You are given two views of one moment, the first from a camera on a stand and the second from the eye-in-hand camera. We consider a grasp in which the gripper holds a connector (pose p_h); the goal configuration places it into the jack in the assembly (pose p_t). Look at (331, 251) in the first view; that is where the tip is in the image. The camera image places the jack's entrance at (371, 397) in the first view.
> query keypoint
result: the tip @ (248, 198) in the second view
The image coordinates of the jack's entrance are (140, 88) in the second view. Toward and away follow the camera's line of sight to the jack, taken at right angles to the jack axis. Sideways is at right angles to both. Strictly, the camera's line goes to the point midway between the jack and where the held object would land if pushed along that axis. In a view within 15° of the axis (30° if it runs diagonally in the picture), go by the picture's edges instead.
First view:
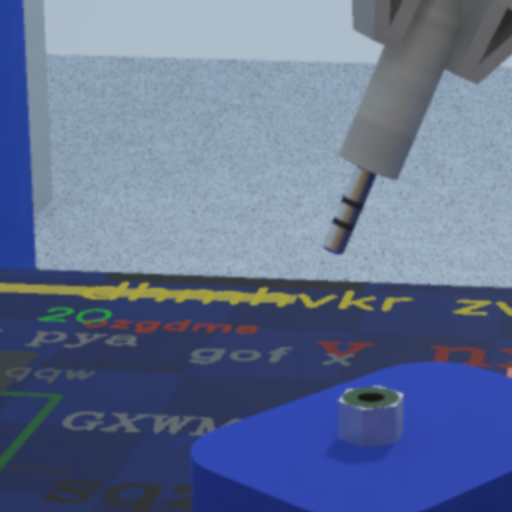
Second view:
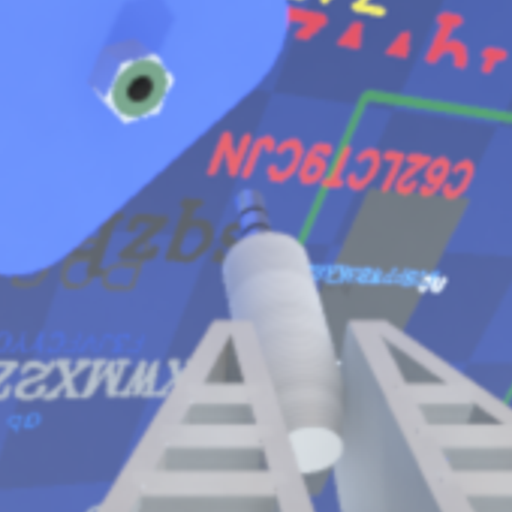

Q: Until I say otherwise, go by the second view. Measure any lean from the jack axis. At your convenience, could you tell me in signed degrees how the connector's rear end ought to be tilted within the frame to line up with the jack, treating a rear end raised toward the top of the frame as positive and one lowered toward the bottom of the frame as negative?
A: +19°
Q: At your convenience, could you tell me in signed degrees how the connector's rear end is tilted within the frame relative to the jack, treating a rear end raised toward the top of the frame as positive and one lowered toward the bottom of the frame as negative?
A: -19°
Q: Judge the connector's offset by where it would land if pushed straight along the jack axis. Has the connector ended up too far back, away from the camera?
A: Yes
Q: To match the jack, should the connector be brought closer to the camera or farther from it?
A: Closer
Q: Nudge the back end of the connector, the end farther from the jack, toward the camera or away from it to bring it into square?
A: Away from it
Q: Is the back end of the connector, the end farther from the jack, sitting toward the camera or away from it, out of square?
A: Toward the camera
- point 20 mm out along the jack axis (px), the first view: (370, 271)
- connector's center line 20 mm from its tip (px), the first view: (383, 130)
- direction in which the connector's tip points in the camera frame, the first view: [-0.39, 0.91, 0.09]
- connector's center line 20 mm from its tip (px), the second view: (272, 298)
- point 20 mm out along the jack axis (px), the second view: (214, 154)
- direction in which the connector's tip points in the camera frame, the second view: [0.00, -0.60, 0.80]
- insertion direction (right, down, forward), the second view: [-0.41, -0.51, 0.76]
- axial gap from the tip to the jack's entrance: 21.3 mm
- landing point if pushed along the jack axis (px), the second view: (167, 126)
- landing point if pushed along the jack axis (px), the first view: (332, 384)
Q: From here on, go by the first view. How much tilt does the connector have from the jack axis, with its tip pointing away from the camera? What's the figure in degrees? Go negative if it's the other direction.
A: -8
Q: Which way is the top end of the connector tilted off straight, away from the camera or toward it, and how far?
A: Away from the camera, 8 degrees
